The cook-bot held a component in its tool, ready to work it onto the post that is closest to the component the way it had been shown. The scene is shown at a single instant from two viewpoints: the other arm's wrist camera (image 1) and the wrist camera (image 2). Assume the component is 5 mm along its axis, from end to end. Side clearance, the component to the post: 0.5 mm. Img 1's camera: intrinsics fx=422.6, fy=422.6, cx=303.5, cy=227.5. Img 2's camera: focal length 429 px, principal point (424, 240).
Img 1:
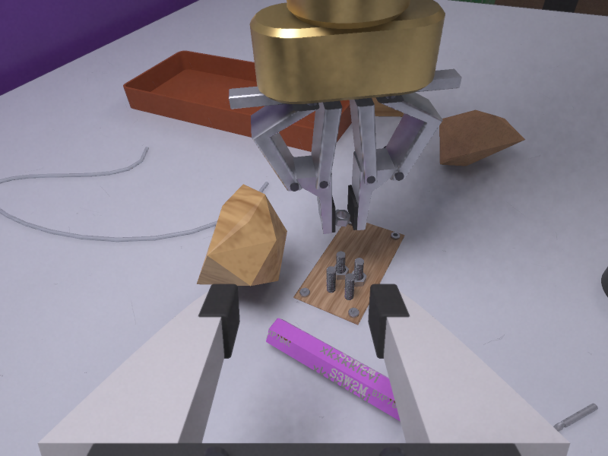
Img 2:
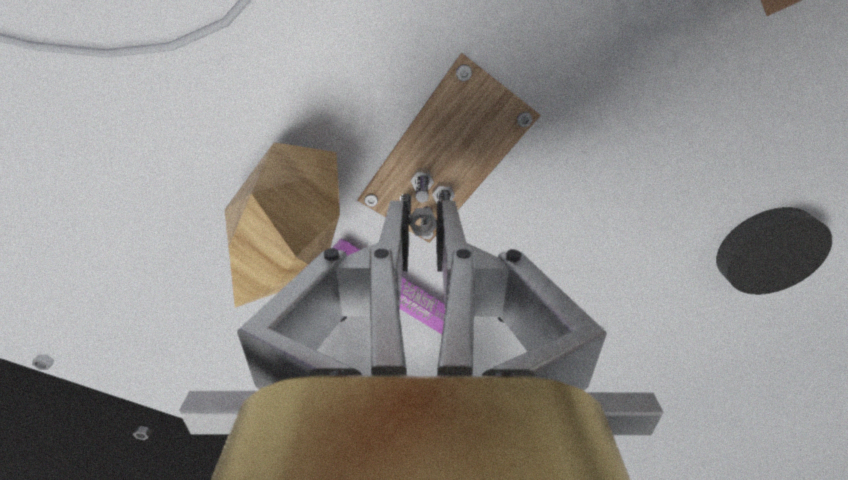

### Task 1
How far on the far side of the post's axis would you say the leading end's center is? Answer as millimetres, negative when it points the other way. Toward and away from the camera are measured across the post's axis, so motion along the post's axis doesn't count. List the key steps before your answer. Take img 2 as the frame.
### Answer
Img 2: leading end at (421, 218), post at (422, 197)
Img 1: leading end at (340, 221), post at (340, 254)
Let g be the gap along the axis, d the offset away from img 2's camera, and s the offset to the right in img 2
s ≈ -0.1 mm
In img 2 it looks 8.3 mm out along the axis: 0.48 g + 0.88 d = 8.3
In img 1 it looks 19.9 mm out along the axis: 0.67 g - 0.73 d + 0.14 s = 19.9
Solving: g = 25.1 mm, d = -4.3 mm
Answer: -4.3
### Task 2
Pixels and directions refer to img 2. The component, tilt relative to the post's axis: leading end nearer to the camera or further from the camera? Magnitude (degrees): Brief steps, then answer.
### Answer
Leading end at (421, 218)
10 mm back along its center line: (425, 232)
If it were straight, that would be at (421, 232)
The difference has a component of 0.2 px further from the camera
At about 2.24 px/mm, that's 0.2 / 2.24 = 0.1 mm
Its rear end leans asin(0.1 / 10) = 1° that way, so its leading end points nearer to the camera
Answer: Nearer, 1 deg
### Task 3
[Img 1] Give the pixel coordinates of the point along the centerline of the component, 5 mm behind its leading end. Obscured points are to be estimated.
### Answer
(341, 215)
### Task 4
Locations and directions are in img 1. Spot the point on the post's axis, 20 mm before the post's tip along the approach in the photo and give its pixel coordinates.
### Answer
(341, 232)
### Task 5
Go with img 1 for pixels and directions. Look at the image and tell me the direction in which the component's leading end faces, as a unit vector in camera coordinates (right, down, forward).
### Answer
[-0.10, 0.72, 0.69]
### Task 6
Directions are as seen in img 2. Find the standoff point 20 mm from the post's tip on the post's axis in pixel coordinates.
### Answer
(421, 220)
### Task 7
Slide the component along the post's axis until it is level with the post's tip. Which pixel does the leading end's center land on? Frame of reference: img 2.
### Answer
(422, 188)
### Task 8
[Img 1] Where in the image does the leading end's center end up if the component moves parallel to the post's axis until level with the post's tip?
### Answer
(339, 249)
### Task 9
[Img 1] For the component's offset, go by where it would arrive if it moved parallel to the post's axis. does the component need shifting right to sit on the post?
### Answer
yes
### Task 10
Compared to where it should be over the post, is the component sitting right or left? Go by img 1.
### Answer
left
